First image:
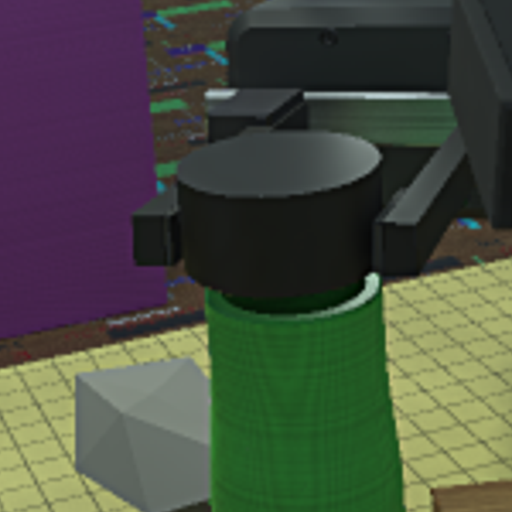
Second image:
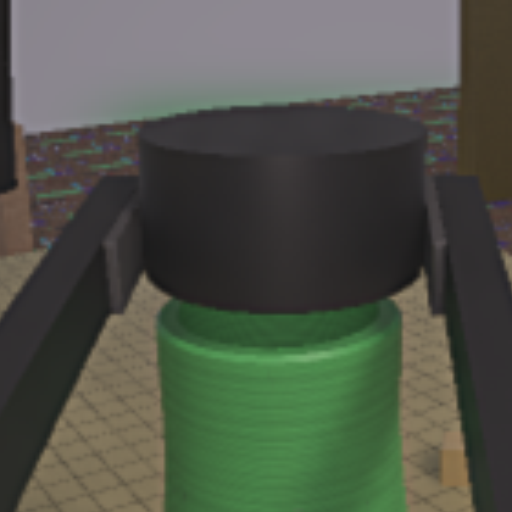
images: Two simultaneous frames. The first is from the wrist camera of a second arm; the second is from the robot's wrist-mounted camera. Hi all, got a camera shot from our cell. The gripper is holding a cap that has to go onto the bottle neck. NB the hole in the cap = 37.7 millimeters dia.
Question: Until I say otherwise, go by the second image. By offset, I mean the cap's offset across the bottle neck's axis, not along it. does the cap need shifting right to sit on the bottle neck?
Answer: no
